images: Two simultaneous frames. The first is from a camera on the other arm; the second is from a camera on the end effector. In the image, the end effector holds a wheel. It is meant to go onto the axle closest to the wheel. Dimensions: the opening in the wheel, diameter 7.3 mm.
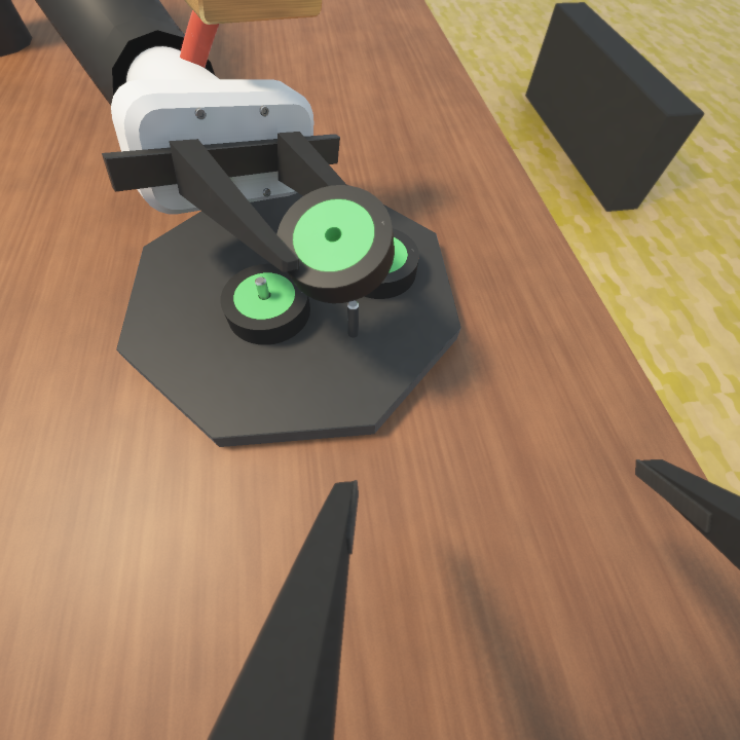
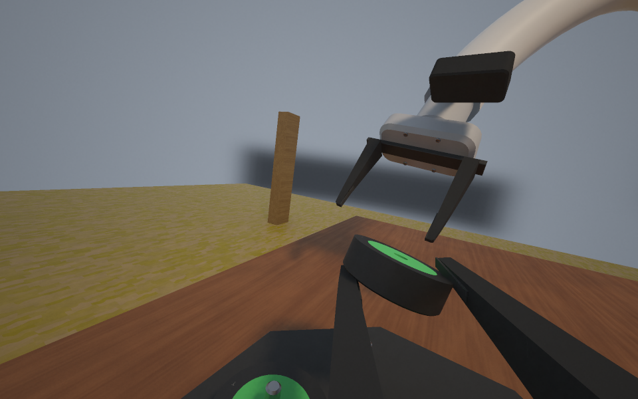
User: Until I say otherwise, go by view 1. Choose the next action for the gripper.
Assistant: Swing the wheel's tail end 10° right and 14° farther from the camera, pivoting on its leading end. Move the wheel 5.5 mm right. Then slide it straight on.
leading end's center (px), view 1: x=340, y=254
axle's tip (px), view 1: x=353, y=303
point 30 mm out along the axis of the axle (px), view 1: x=352, y=262
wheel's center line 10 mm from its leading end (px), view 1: x=335, y=241
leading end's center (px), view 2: x=388, y=284
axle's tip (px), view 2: x=366, y=341
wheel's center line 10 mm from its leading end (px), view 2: x=396, y=266
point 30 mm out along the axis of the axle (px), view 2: x=375, y=289
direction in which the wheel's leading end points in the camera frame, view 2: [-0.40, 0.92, 0.05]
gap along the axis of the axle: 35.3 mm
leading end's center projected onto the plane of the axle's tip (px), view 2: x=376, y=346
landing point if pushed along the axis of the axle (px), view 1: x=342, y=304
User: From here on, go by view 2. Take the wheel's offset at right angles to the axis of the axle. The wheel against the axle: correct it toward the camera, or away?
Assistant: away
